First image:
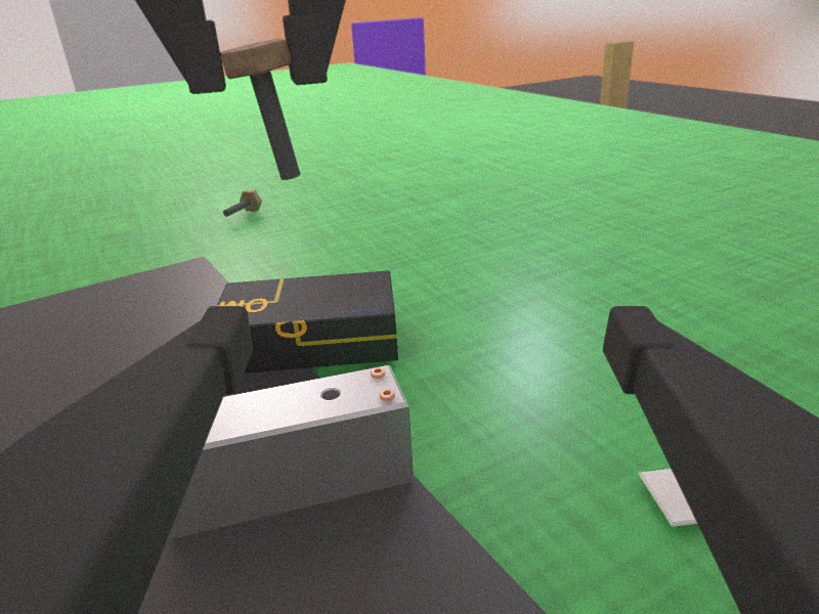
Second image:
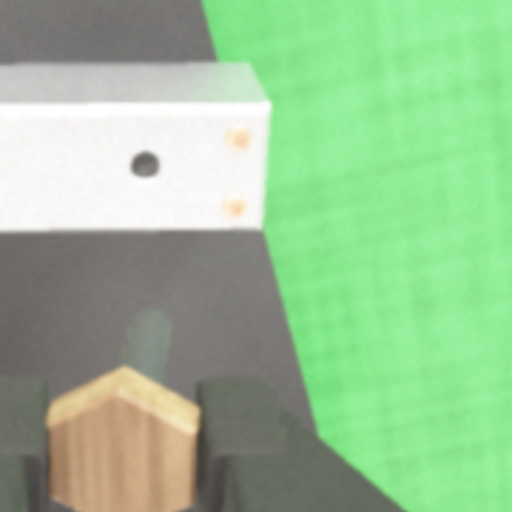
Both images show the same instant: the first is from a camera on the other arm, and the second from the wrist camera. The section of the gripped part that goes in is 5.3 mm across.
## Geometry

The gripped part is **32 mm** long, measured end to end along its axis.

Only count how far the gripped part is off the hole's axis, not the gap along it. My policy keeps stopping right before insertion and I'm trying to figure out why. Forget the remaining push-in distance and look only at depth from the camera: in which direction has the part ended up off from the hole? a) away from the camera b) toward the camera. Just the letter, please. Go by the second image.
b

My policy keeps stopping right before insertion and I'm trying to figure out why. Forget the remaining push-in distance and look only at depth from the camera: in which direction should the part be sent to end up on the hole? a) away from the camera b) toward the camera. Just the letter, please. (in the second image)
a

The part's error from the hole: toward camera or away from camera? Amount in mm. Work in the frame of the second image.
Toward camera, 2.2 mm.

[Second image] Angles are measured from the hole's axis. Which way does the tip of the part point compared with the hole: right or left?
Right

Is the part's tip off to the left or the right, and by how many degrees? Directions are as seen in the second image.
The right, 8°

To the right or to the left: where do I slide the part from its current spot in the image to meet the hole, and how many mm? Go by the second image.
To the right, 2.2 mm

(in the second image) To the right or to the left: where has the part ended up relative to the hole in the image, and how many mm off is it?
To the left, 2.2 mm

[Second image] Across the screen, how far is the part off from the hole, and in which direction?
2.2 mm to the left
